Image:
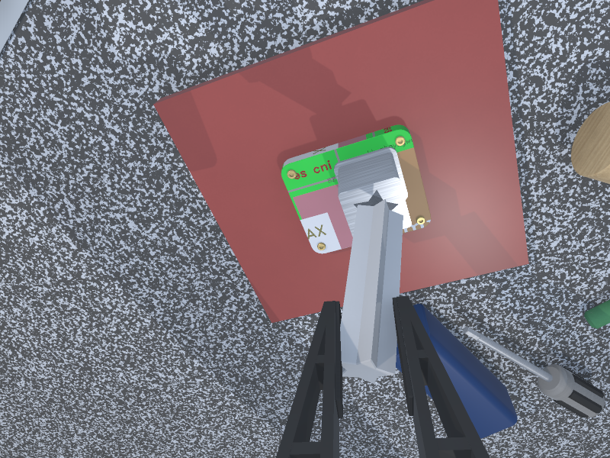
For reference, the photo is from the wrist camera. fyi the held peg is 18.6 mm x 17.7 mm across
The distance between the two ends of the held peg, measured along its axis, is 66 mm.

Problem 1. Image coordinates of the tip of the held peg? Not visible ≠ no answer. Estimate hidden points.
(378, 214)
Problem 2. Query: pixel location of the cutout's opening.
(375, 210)
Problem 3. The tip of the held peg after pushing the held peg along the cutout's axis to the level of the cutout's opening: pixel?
(375, 196)
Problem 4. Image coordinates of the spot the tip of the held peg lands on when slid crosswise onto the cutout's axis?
(378, 229)
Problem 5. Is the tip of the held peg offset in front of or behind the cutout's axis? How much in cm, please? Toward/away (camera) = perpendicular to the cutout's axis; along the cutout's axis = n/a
in front, 0.7 cm
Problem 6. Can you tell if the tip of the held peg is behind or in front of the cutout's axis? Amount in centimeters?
in front, 0.7 cm
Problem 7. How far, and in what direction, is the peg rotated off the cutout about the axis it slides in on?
12 degrees clockwise
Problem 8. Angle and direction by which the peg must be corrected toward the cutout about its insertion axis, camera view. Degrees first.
12° counterclockwise
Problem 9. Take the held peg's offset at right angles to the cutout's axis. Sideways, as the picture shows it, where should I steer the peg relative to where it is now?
Further left
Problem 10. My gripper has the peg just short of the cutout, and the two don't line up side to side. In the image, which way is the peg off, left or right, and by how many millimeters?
Right, 1 mm
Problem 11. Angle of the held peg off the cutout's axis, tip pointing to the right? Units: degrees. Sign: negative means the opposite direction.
+11
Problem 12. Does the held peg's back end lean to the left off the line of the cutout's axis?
yes
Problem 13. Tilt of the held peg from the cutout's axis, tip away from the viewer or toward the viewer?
toward
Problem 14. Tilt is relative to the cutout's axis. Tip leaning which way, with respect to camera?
Toward the camera.
